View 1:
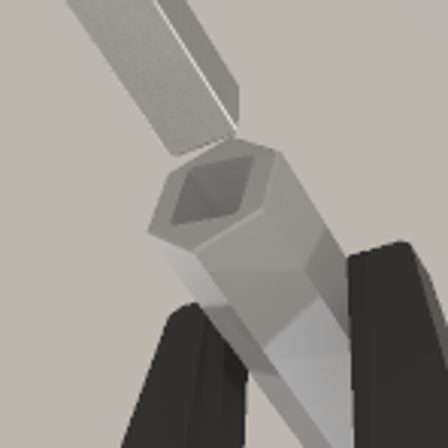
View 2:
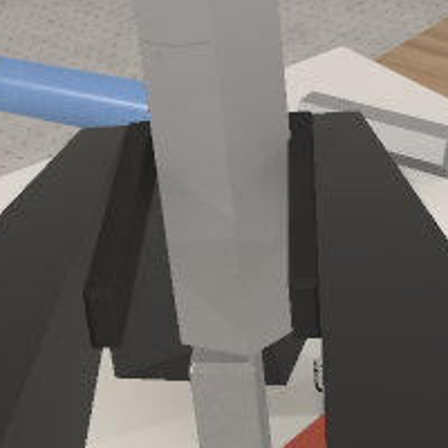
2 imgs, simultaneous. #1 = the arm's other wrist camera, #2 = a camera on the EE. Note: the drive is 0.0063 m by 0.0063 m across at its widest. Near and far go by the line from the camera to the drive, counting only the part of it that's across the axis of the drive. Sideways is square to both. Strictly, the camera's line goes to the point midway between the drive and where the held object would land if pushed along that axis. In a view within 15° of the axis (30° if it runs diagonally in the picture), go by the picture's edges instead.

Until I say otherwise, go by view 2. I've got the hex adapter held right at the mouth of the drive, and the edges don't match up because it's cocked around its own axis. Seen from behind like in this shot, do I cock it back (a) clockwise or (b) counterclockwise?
a

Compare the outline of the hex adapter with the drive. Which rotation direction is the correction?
Clockwise

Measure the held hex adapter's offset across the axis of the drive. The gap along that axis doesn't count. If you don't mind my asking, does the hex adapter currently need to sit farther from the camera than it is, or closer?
farther

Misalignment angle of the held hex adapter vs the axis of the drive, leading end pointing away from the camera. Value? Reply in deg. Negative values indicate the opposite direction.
0

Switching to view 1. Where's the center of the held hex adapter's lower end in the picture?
(212, 189)

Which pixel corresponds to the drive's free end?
(208, 125)

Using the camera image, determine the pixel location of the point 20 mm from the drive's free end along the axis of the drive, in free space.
(306, 277)

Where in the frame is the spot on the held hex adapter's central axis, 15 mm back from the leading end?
(286, 300)

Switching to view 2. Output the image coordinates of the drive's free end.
(224, 345)

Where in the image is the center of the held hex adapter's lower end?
(239, 313)

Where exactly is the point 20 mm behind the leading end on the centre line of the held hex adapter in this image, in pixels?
(217, 126)

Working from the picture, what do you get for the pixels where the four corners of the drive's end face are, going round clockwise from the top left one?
(200, 328), (253, 327), (248, 363), (193, 363)

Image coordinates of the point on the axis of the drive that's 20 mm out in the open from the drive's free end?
(202, 167)

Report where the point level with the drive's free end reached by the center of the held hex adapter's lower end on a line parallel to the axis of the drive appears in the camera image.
(244, 357)

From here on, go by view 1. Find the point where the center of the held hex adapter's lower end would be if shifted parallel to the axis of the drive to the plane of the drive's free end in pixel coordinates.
(184, 147)

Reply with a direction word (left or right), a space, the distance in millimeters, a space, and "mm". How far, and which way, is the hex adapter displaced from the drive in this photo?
left 3 mm

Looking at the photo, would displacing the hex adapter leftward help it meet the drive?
No
